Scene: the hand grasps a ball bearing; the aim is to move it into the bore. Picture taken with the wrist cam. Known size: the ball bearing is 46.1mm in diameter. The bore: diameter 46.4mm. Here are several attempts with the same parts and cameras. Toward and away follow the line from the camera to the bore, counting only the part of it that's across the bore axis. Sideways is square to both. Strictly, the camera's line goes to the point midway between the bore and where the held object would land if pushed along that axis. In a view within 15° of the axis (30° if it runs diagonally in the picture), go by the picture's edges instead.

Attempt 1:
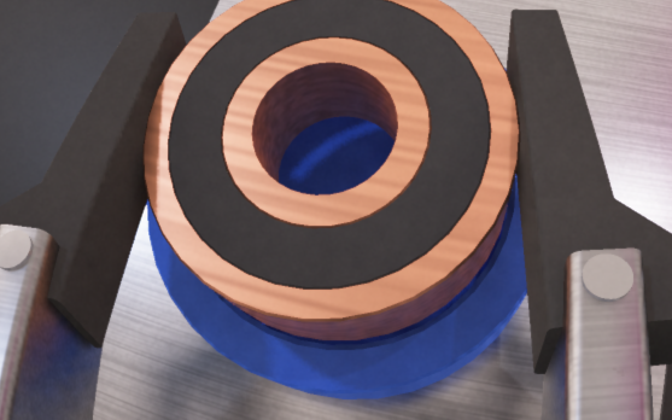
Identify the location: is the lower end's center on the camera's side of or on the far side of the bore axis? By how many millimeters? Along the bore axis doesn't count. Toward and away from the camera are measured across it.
far side, 0.1 mm

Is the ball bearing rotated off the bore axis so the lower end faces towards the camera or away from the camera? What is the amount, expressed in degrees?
0°
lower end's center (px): (340, 173)
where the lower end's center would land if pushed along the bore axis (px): (342, 178)

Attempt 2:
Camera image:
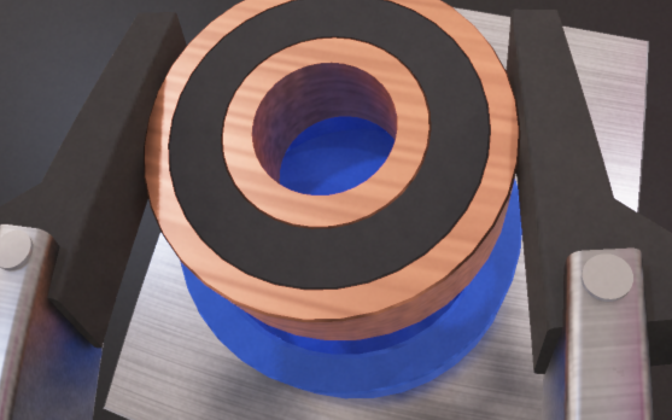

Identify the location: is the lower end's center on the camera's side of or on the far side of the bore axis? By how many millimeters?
camera's side, 1.6 mm

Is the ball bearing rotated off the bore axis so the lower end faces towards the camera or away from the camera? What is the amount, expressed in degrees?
0°
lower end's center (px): (341, 173)
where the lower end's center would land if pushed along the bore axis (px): (359, 220)
